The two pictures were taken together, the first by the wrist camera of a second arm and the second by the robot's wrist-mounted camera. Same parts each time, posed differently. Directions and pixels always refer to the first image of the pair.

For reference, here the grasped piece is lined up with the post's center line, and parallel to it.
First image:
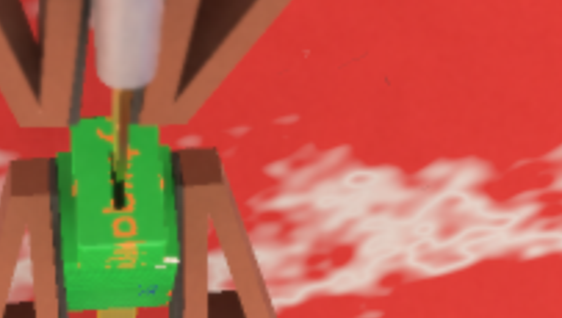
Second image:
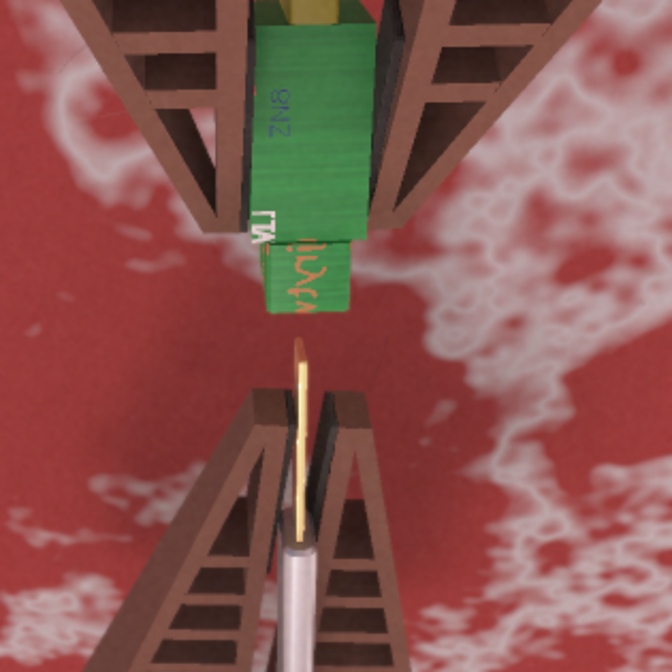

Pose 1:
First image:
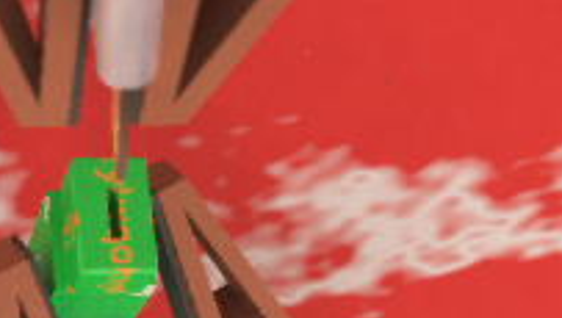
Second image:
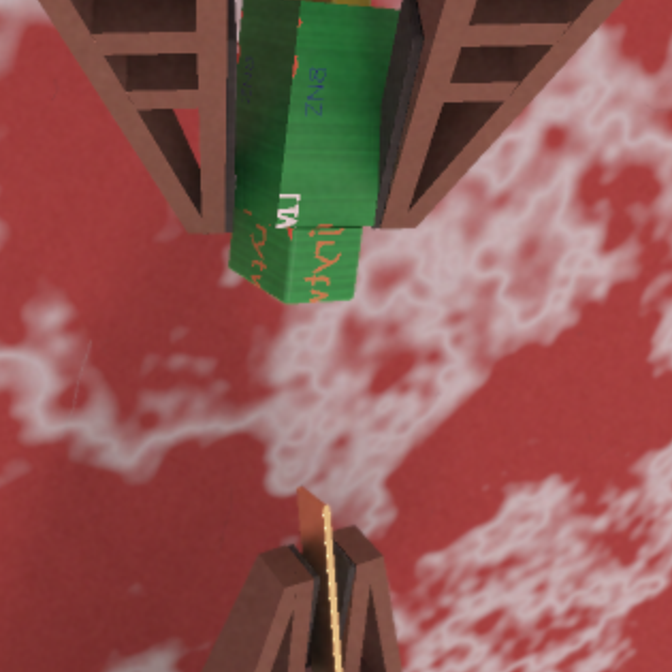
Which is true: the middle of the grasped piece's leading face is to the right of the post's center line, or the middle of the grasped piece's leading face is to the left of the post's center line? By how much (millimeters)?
0 mm
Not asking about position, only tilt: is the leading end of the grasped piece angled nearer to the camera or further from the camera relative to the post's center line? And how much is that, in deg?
5° further
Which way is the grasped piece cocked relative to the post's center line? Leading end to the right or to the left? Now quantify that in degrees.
10° right
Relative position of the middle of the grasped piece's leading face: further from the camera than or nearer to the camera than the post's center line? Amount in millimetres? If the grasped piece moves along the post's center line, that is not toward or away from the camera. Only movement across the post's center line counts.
2 mm further
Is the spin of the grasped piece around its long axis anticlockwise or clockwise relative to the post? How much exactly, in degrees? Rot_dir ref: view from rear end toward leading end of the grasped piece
1° clockwise
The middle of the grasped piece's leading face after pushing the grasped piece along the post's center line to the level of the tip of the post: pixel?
(116, 133)
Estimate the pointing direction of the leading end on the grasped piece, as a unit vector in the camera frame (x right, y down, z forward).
[0.09, -0.38, -0.92]

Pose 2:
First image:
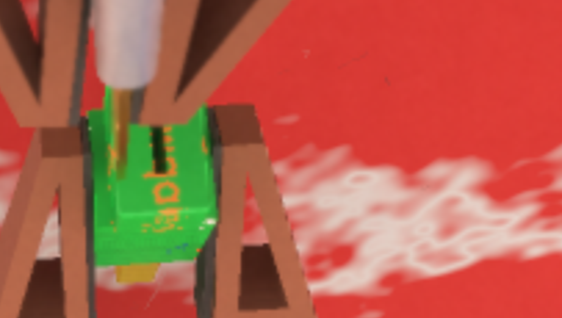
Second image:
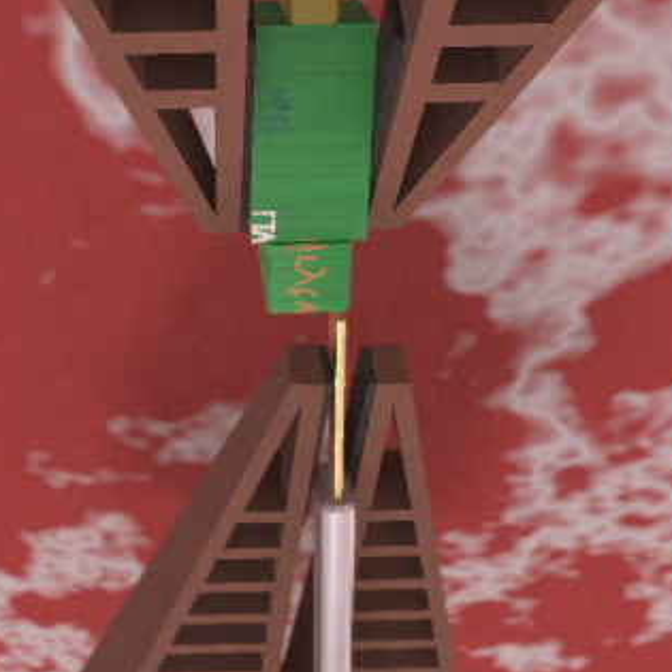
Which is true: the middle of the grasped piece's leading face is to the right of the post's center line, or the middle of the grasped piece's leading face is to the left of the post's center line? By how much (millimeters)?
4 mm right
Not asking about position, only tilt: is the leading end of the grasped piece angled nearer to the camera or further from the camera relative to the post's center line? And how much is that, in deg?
4° nearer
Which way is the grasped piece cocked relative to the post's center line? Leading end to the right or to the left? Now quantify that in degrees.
2° right
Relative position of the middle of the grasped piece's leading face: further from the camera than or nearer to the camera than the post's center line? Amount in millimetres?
2 mm further
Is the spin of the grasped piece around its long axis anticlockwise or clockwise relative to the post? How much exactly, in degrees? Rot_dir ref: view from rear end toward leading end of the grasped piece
1° clockwise
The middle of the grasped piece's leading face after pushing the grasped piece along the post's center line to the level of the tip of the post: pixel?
(159, 134)
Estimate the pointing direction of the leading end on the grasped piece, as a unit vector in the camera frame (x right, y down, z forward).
[-0.06, -0.24, -0.97]

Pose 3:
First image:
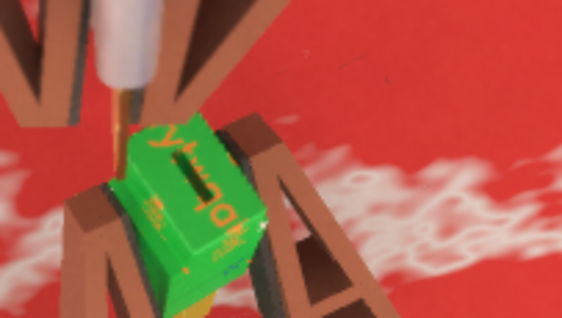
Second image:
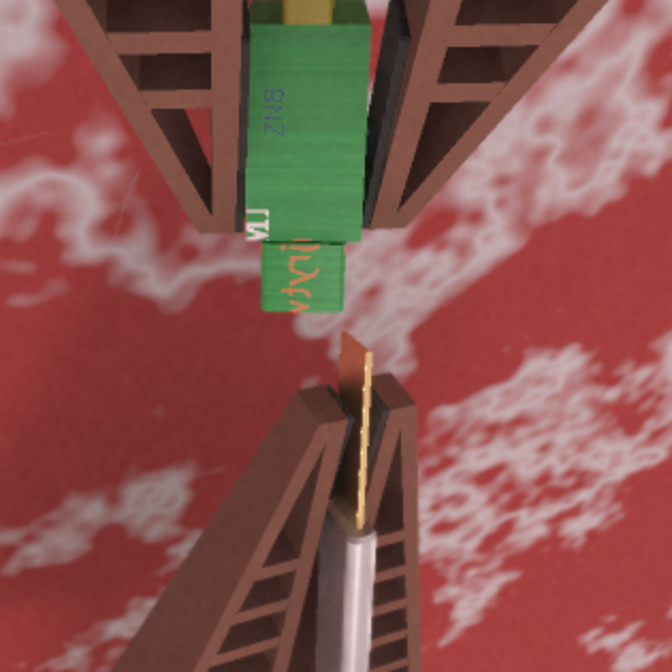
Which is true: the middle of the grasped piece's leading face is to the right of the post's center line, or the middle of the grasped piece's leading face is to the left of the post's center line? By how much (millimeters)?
8 mm right
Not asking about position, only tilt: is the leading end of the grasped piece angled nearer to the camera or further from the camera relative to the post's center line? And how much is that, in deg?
0°
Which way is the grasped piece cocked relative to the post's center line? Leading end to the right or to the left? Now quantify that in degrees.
0°
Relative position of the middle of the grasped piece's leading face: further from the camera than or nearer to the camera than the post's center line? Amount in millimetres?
2 mm further
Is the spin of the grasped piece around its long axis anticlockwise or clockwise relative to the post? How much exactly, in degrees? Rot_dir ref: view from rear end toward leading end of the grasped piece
28° clockwise
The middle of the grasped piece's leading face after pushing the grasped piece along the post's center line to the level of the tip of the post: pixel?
(198, 144)
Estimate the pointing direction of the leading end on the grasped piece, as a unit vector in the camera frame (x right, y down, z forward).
[-0.09, -0.32, -0.94]

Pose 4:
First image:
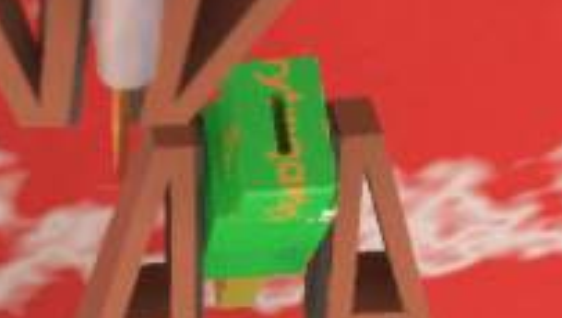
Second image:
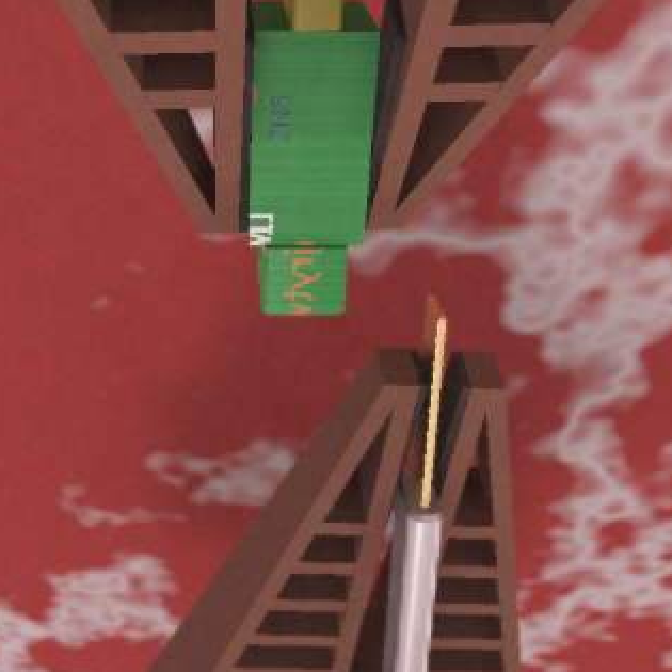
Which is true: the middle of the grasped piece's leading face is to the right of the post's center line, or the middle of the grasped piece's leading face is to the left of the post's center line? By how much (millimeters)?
15 mm right
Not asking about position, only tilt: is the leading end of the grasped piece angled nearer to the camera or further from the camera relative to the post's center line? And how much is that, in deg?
2° further
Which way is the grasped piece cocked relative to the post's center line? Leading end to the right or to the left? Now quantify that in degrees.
0°
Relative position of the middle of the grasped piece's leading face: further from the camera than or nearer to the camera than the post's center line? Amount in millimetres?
7 mm further
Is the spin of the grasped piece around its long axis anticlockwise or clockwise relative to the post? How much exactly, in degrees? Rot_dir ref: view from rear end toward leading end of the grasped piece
1° clockwise
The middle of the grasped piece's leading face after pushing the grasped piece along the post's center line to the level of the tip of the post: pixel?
(283, 116)
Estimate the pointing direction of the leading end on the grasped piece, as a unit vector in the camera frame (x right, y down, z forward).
[-0.07, -0.35, -0.93]
